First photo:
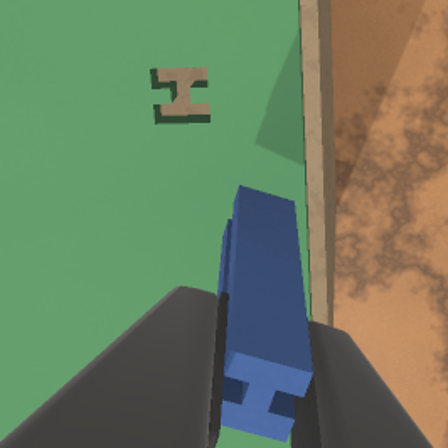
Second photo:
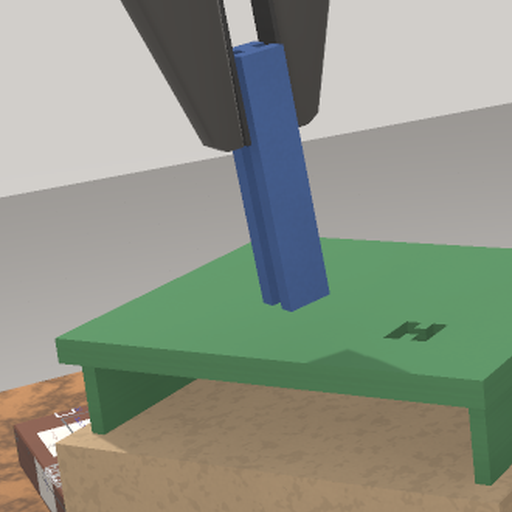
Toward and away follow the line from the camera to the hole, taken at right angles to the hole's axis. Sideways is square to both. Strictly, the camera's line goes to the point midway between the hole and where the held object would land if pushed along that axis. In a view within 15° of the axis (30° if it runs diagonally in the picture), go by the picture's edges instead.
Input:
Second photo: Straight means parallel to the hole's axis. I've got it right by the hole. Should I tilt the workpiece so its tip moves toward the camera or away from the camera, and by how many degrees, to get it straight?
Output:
Tip toward the camera, 4°
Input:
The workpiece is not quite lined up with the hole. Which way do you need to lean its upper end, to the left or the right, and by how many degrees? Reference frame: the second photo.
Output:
To the right, 4°
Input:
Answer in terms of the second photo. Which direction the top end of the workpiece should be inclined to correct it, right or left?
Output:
It should be inclined to the right.
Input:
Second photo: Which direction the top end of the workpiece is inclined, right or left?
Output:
It is inclined to the left.
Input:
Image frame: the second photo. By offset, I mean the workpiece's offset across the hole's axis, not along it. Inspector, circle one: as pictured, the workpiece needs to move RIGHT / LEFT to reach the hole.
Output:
Right
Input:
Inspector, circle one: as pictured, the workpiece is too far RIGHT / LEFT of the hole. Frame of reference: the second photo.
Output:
Left
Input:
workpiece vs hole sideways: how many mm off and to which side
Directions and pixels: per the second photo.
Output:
20.0 mm, left
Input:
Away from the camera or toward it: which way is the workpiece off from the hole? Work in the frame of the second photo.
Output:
toward
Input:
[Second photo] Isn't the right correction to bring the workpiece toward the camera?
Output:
No
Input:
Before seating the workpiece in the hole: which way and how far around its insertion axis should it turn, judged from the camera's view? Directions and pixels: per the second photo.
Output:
counterclockwise 21°
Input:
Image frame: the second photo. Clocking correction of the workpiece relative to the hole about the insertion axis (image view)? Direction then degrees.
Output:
CCW 21 deg
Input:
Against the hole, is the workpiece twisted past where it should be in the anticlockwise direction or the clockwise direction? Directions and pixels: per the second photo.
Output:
clockwise
